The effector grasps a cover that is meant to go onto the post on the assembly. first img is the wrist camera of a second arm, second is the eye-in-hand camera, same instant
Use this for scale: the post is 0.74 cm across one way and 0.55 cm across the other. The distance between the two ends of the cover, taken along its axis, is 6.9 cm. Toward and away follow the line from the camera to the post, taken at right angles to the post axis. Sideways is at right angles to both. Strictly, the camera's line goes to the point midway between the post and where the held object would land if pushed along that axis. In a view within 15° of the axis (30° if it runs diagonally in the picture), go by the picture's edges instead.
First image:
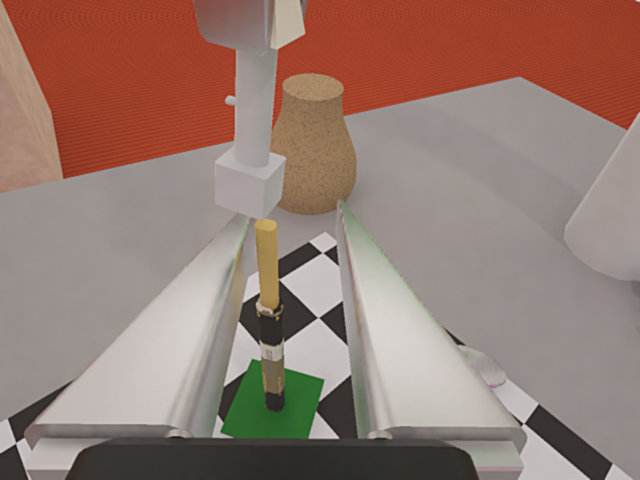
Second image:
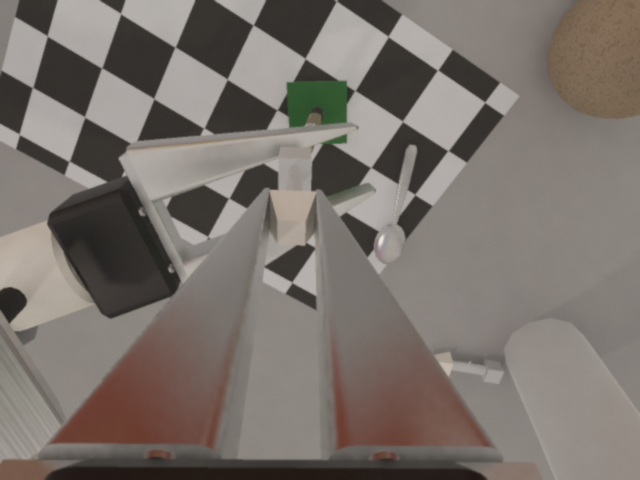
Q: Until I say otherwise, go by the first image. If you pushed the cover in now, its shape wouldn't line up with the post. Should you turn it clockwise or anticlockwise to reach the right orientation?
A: Turn it anticlockwise.
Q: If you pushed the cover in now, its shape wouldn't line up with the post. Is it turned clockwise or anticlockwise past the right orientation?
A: It's turned clockwise past it.
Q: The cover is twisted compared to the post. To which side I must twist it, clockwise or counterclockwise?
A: Counterclockwise
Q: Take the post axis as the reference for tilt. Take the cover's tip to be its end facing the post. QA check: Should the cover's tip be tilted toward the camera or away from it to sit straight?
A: The tip should be tilted 3° away from the camera.
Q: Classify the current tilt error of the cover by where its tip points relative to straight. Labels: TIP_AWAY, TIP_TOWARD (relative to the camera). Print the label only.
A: TIP_TOWARD
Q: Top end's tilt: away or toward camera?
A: away
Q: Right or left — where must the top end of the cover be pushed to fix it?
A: It must be pushed to the left.
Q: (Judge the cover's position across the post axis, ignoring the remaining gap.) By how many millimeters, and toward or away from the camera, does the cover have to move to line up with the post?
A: 2.9 mm toward the camera.
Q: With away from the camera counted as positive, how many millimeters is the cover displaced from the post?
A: 2.9 mm
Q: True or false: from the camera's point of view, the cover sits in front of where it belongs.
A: False
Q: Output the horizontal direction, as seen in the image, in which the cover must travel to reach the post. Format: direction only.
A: right
